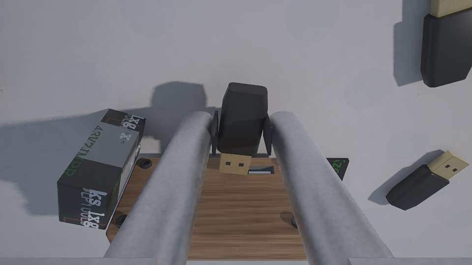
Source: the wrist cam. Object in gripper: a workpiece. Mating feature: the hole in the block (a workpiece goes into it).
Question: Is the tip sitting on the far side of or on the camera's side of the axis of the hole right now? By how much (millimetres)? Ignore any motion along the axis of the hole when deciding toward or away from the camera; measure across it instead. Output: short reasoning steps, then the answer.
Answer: Tip at (232, 170), hole at (259, 169)
Gap along the axis ≈ 2.9 mm
Pushed straight in, it lands at (232, 175)
Its miss has a component of 6.3 px towards the camera
Scale that way ≈ 1.67 px/mm
Offset = 6.3 / 1.67 = 3.8 mm
So: Camera's side, 3.8 mm

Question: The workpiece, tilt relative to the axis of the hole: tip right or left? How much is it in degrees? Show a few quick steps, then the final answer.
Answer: Tip at (232, 170)
30 mm back along its center line: (244, 110)
If it were straight, that would be at (232, 109)
The difference has a component of 11.9 px right
At about 2.84 px/mm, that's 11.9 / 2.84 = 4.2 mm
Its rear end leans asin(4.2 / 30) = 8° that way, so its tip points left
So: Left, 8°

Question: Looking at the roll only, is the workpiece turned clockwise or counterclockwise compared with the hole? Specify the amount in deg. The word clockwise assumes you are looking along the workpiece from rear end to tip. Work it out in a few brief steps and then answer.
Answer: Across its tip, its midline runs from (218, 168) to (246, 171)
Matched to the hole, that would run from (218, 168) to (246, 171)
So it's rolled about 0°
So: 0°

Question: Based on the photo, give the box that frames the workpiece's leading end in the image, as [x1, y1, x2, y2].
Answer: [218, 165, 247, 175]

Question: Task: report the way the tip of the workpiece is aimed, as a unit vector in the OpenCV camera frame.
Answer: [-0.14, 0.79, 0.60]
